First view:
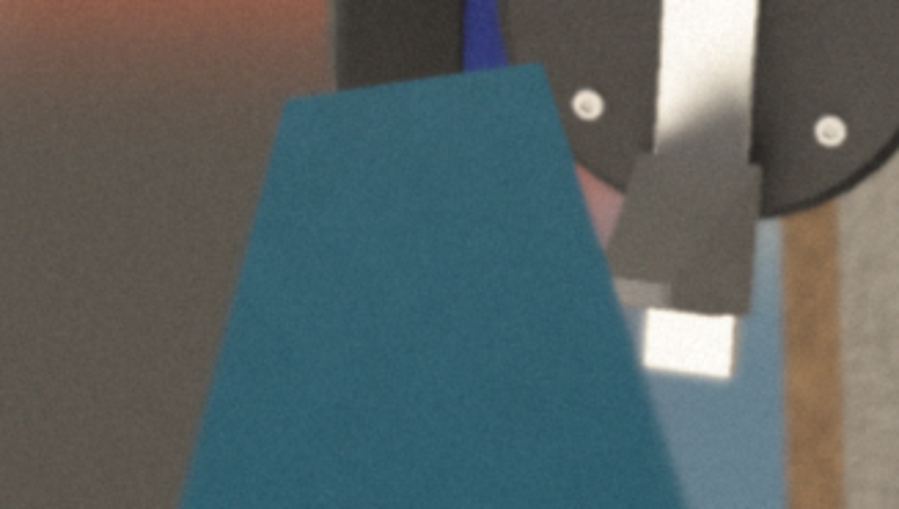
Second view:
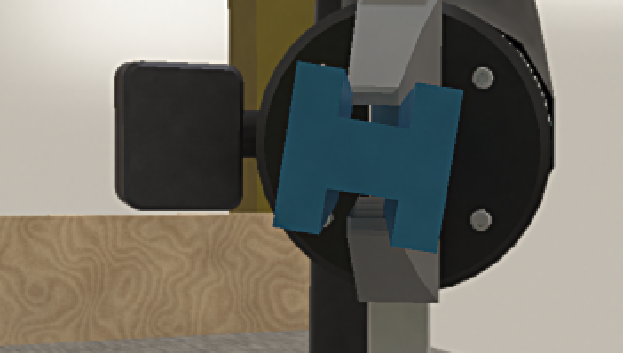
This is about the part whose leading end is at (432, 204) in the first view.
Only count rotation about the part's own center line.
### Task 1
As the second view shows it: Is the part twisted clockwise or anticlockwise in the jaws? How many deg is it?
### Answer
clockwise, 8.9°

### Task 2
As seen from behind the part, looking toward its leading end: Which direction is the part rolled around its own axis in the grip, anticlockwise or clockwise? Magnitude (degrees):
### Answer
anticlockwise, 8.9°

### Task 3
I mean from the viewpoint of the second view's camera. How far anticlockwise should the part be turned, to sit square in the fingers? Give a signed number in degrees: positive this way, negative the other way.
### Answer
8.9
